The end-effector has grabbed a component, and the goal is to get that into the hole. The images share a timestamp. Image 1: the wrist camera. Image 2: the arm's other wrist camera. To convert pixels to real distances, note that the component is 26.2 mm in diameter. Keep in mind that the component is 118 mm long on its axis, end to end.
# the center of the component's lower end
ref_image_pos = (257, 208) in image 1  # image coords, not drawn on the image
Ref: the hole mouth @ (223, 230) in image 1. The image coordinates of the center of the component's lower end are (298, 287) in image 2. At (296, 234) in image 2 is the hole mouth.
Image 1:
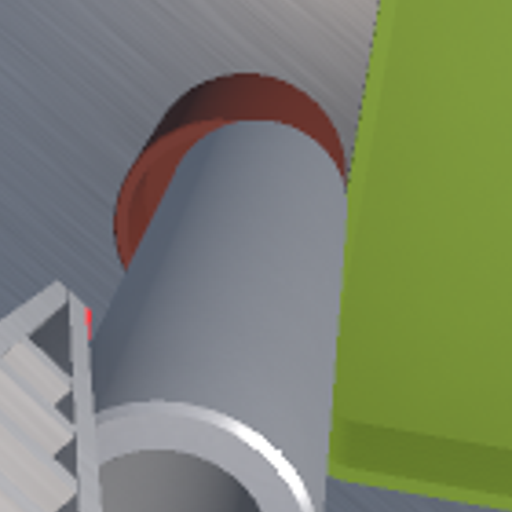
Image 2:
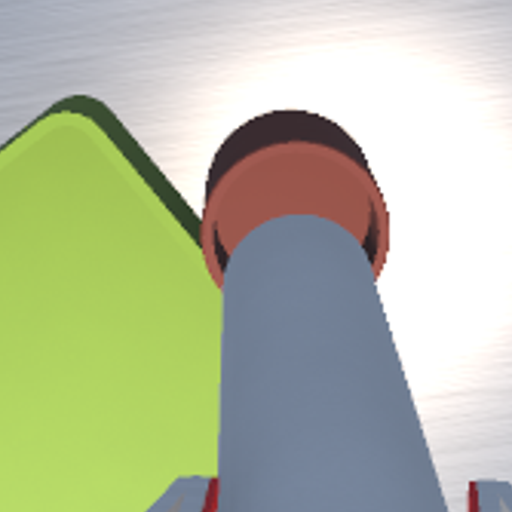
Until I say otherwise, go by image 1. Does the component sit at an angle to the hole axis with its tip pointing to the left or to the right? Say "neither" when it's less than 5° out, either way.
neither
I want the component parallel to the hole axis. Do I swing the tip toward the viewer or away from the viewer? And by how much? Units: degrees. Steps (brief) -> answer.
Tip at (257, 208)
50 mm back along its center line: (229, 309)
If it were straight, that would be at (221, 317)
The difference has a component of 9.6 px toward the viewer
At about 7.88 px/mm, that's 9.6 / 7.88 = 1.2 mm
Its tail end leans asin(1.2 / 50) = 1° that way, so its tip points away from the viewer
Answer: toward, 1°
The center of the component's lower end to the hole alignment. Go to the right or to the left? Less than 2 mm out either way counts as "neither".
left
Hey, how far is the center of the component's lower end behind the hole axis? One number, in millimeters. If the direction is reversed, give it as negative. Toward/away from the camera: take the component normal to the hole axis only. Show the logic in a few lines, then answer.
Image 1: tip at (257, 208), hole at (223, 230)
Image 2: tip at (298, 287), hole at (296, 234)
Let g be the gap along the axis, d the offset away from image 1's camera, and s the offset to the right in image 1
s ≈ 3.6 mm
In image 1 it looks -4.7 mm out along the axis: 0.29 g + 0.96 d - 0.02 s = -4.7
In image 2 it looks 9.1 mm out along the axis: 0.23 g - 0.92 d + 0.32 s = 9.1
Solving: g = 6.9 mm, d = -6.9 mm
Answer: -6.9
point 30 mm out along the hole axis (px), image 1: (201, 290)
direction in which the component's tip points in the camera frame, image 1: [0.13, -0.29, 0.95]
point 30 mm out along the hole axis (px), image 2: (303, 278)
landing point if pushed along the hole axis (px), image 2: (297, 277)
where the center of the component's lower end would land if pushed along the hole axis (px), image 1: (261, 196)
